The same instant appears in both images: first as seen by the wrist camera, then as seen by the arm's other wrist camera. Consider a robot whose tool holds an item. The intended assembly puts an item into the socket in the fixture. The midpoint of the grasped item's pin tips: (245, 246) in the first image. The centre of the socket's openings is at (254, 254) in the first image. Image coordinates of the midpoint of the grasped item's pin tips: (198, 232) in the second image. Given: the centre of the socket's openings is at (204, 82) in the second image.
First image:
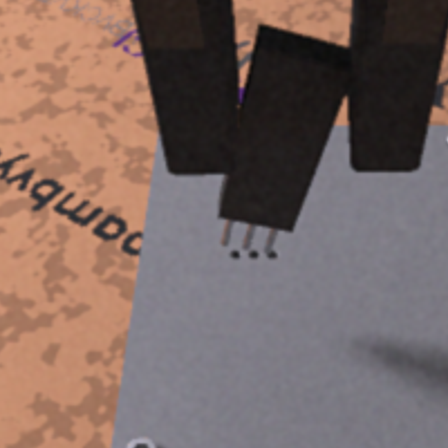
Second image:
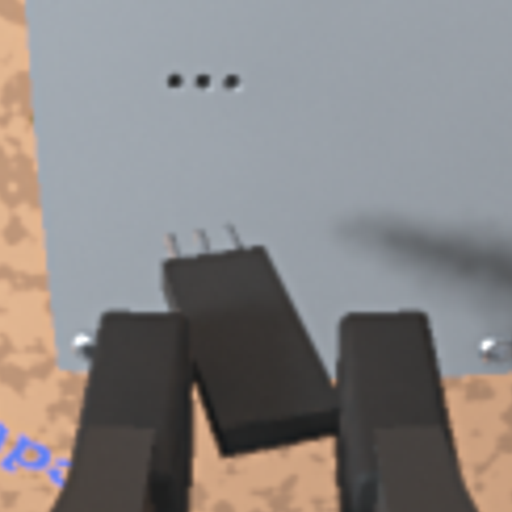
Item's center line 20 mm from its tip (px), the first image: (277, 145)
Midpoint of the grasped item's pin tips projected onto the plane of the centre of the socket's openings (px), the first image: (251, 307)
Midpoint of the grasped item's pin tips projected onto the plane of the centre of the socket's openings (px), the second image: (204, 170)
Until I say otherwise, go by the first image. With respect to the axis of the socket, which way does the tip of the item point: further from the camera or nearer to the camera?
Further
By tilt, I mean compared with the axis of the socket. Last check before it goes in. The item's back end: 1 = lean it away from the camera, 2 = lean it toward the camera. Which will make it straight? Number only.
1
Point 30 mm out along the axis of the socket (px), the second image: (188, 209)
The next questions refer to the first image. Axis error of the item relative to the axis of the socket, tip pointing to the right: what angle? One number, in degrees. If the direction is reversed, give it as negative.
-16
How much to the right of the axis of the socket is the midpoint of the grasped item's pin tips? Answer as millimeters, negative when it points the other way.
-1
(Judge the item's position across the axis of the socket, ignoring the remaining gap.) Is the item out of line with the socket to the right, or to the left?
left
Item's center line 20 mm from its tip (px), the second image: (242, 340)
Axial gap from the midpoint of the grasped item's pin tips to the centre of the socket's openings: 15 mm
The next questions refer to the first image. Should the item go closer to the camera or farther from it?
Farther
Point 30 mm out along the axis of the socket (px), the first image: (243, 108)
